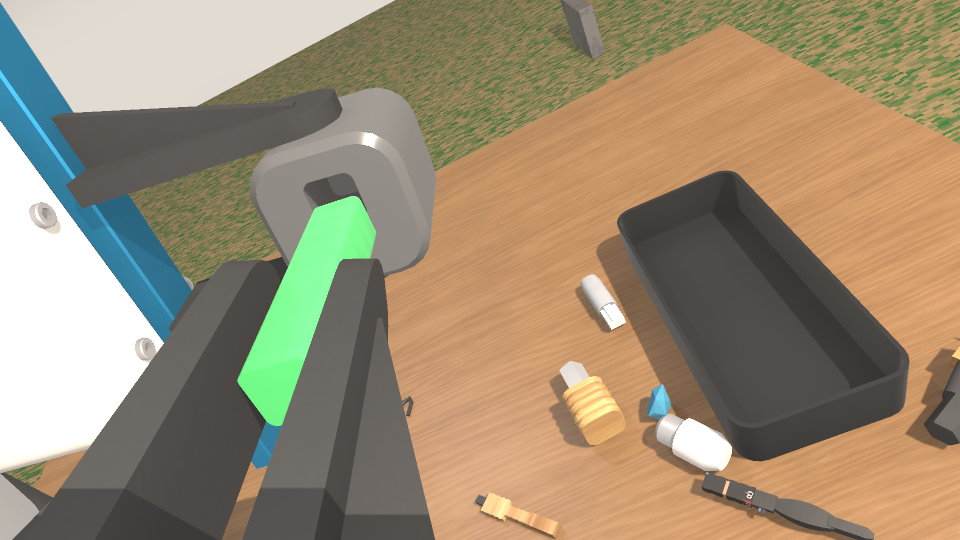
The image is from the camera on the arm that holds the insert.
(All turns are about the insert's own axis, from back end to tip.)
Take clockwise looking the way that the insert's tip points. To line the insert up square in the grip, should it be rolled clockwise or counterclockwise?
Clockwise
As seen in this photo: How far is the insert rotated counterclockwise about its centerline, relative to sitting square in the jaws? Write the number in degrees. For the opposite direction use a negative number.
18
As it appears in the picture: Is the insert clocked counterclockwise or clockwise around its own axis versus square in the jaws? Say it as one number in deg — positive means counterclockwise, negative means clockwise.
18
